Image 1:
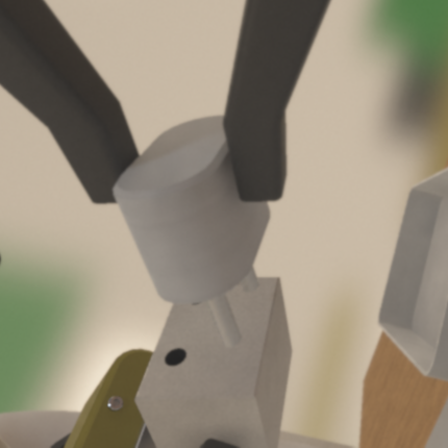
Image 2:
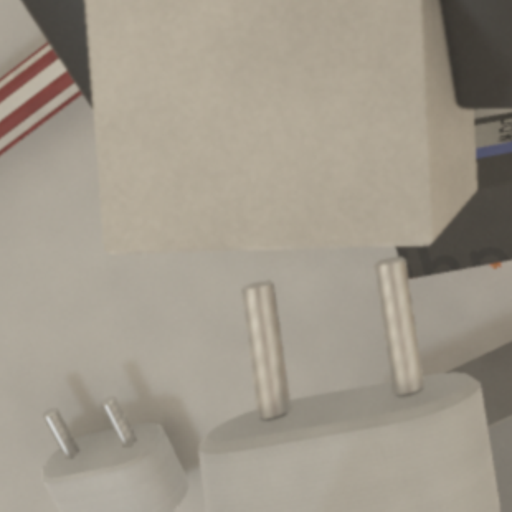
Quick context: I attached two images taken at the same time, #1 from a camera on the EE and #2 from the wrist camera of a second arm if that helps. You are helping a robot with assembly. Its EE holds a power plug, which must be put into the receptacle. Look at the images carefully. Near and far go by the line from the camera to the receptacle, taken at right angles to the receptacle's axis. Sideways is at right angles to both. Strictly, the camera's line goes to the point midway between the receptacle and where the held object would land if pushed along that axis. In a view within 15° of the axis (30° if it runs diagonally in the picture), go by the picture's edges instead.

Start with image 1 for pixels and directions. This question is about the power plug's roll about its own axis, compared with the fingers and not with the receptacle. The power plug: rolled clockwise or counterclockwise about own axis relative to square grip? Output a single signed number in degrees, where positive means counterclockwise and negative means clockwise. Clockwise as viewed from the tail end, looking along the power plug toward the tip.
-1
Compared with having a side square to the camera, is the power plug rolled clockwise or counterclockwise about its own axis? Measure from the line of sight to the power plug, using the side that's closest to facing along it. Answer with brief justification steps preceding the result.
Across its tip, its midline runs from (234, 314) to (251, 312)
Square to the camera, that would run from (234, 316) to (251, 309)
So it's rolled about 26° clockwise
Answer: clockwise
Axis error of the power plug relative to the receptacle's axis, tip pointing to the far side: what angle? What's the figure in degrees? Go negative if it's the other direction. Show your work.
Tip at (242, 313)
30 mm back along its center line: (204, 208)
If it were straight, that would be at (220, 218)
The difference has a component of 16.9 px to the far side
At about 2.83 px/mm, that's 16.9 / 2.83 = 6.0 mm
Its tail end leans asin(6.0 / 30) = 12° that way, so its tip points to the near side
Answer: -12
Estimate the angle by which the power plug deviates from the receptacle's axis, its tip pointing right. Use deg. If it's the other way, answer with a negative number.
5
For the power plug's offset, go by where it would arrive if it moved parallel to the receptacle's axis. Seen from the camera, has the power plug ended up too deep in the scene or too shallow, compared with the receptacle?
Too shallow
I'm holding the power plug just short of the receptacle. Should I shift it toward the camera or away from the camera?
I should shift it away from the camera.
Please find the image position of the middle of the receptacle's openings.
(186, 325)
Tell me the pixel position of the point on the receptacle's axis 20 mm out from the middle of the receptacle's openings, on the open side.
(168, 270)
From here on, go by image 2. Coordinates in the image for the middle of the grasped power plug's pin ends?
(322, 271)
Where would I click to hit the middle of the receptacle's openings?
(303, 236)
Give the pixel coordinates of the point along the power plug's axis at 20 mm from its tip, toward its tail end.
(343, 415)
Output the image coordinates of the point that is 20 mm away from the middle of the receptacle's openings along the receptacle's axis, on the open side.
(312, 397)
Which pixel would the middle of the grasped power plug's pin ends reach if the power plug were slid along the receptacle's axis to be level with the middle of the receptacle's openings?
(319, 205)
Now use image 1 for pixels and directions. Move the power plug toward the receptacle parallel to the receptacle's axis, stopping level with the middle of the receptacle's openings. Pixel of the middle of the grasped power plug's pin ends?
(248, 338)
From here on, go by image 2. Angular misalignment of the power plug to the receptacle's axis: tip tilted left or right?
left
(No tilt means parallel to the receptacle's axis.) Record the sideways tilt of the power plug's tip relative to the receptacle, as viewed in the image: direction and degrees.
Left, 5°
